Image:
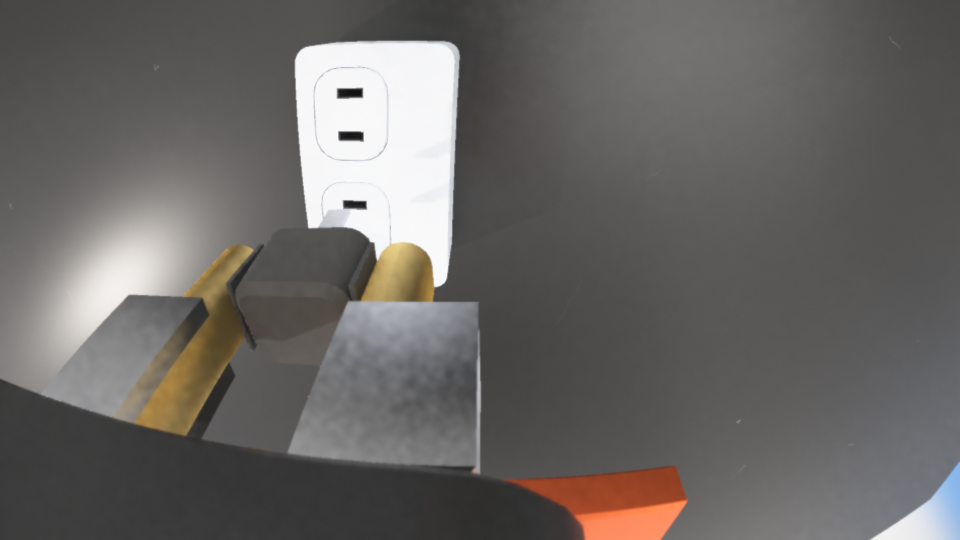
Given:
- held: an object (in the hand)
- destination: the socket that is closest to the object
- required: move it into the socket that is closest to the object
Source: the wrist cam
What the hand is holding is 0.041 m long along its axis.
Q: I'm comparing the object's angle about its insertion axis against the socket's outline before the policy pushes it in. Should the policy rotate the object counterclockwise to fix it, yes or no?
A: No.
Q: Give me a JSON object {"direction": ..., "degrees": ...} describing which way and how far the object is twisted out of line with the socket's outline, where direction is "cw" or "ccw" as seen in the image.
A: {"direction": "ccw", "degrees": 4}
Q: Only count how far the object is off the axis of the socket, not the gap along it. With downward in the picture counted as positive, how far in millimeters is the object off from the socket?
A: -4.0 mm
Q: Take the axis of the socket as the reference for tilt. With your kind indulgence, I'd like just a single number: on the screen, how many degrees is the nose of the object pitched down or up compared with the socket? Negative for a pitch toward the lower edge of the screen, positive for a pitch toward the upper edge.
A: +6°
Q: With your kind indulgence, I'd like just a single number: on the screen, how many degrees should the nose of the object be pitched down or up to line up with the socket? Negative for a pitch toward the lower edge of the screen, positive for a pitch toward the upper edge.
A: -6°
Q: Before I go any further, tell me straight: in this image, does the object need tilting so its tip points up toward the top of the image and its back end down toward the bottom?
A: No
